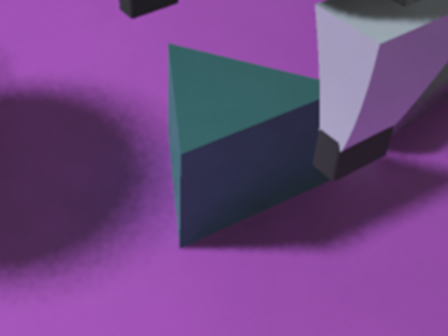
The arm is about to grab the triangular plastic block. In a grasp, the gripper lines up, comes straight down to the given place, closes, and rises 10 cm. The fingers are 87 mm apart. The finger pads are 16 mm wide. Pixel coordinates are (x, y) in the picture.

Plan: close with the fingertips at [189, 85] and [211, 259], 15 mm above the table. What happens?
It's held firmly, and lifts cleanly.
